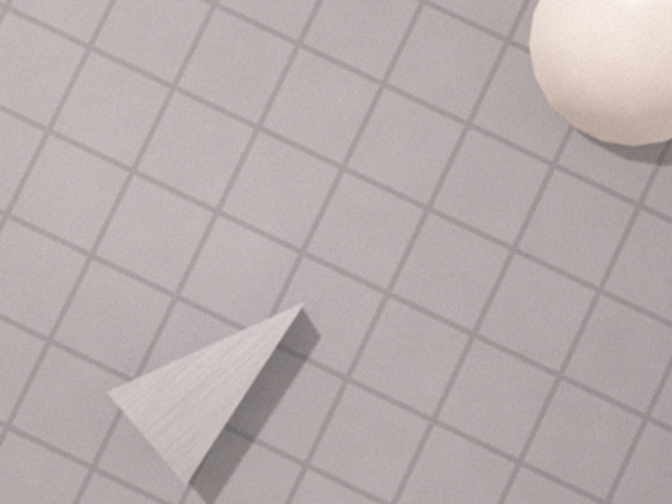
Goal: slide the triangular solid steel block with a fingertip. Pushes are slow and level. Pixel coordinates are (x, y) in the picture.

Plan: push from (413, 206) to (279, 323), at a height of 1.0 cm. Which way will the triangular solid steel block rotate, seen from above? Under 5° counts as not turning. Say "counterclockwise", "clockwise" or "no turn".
no turn
